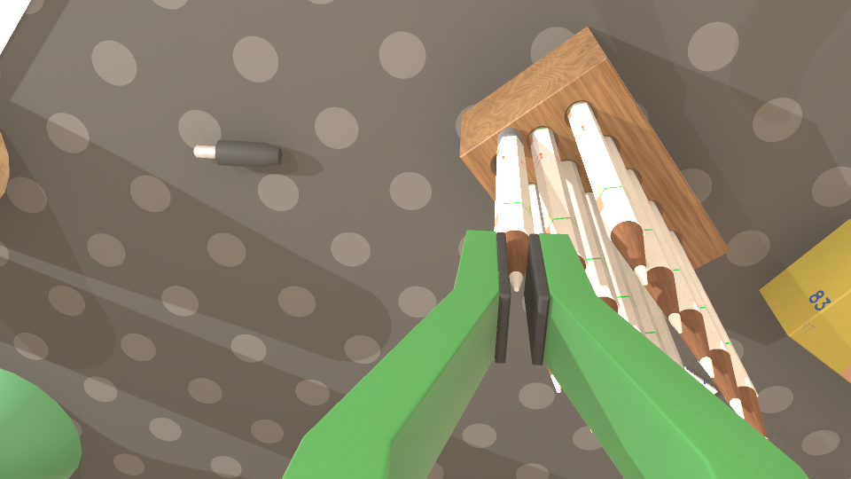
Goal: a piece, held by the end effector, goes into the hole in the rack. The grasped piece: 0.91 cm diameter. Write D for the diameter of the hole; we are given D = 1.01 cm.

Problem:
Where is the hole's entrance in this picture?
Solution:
x=505, y=165

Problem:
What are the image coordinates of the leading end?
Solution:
x=510, y=139

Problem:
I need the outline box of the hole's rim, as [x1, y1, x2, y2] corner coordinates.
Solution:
[492, 152, 519, 177]

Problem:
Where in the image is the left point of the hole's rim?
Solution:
x=492, y=166

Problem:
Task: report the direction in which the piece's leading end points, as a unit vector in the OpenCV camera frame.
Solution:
[0.11, -0.36, 0.93]

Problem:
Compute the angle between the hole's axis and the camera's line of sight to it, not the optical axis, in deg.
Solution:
24

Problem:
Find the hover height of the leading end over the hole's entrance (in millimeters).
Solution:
2

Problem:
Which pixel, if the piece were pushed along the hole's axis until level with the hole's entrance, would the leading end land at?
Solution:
x=509, y=137

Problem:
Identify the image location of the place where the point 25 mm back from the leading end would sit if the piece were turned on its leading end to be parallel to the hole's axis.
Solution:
x=513, y=167

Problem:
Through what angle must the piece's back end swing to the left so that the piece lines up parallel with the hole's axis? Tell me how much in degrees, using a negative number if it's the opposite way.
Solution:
-1

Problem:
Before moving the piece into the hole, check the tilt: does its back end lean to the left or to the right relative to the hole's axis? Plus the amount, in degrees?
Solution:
1° left

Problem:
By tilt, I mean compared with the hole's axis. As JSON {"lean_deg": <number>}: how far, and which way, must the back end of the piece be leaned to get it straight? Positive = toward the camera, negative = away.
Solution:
{"lean_deg": -9}

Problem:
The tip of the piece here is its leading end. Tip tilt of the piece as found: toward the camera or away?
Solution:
As found, the tip is tilted 9° away from the camera.

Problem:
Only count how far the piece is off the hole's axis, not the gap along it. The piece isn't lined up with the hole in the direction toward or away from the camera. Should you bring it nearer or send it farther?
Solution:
Farther

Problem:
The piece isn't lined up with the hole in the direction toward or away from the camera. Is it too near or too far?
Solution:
Too near
